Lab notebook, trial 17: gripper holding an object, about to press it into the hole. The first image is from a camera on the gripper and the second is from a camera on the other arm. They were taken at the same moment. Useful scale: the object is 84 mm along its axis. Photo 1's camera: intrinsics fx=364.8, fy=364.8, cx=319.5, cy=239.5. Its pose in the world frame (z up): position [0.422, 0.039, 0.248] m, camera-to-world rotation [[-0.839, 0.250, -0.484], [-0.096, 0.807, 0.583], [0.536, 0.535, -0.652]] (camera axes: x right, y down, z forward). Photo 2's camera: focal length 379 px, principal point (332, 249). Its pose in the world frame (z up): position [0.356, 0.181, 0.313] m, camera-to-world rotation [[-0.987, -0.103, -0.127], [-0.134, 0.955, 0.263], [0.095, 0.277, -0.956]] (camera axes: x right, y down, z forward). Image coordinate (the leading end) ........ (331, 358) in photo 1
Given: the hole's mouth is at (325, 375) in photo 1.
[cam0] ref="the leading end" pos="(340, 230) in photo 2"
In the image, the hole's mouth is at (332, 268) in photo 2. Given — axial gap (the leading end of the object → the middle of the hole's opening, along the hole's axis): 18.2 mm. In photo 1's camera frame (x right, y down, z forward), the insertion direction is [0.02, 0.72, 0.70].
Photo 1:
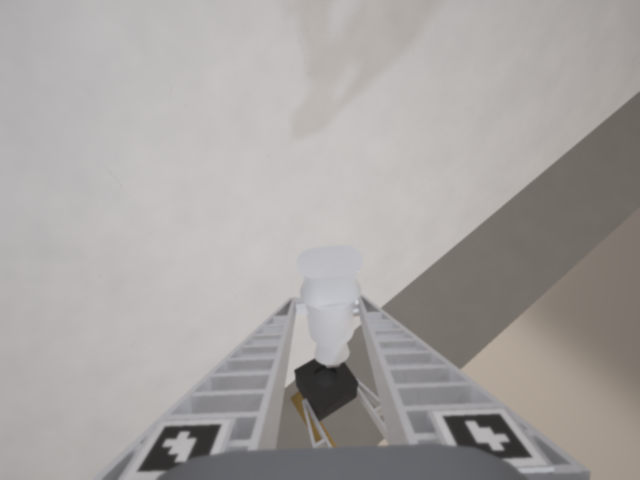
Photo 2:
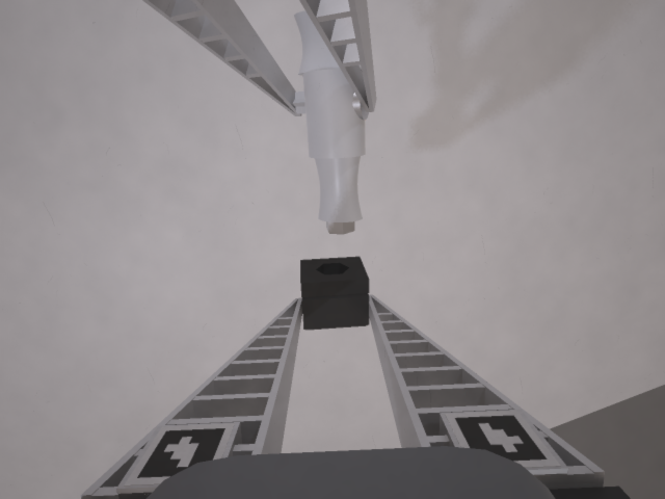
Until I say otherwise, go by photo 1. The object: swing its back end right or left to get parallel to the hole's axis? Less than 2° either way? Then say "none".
none

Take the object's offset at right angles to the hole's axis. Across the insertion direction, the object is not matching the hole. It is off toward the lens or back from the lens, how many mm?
Back from the lens, 2.1 mm.
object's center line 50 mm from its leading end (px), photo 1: (330, 307)
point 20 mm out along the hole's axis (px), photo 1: (325, 359)
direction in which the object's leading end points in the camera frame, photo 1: [0.03, 0.71, 0.70]
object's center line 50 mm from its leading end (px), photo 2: (335, 110)
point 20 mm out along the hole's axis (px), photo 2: (331, 226)
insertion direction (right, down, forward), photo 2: [0.03, 0.94, 0.34]
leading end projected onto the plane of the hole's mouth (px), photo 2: (341, 268)
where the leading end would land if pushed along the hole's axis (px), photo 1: (331, 372)
